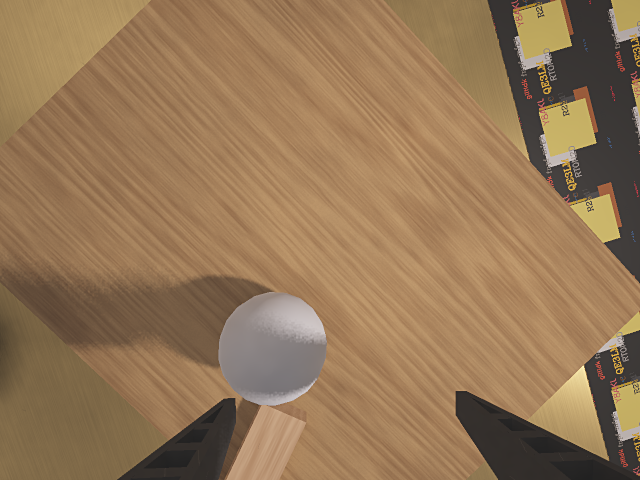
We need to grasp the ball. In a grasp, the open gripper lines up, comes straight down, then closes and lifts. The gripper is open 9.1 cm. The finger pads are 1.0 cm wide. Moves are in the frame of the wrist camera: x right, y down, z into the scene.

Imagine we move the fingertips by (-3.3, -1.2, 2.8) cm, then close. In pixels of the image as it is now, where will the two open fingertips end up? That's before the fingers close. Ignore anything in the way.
(184, 355) and (366, 350)

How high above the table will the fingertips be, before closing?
3.1 cm

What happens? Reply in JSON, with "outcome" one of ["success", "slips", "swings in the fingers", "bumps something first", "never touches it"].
{"outcome": "success"}

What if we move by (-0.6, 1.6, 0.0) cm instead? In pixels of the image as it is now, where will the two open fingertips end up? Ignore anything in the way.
(220, 449) and (440, 441)

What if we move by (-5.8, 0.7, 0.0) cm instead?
(92, 427) and (315, 420)

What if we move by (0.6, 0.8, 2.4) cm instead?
(260, 398) and (445, 392)

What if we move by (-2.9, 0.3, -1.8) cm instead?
(139, 445) and (396, 435)

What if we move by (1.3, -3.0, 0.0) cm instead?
(268, 335) and (487, 330)

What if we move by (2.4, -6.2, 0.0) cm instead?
(295, 258) and (513, 255)

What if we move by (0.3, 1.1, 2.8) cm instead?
(256, 401) and (436, 395)
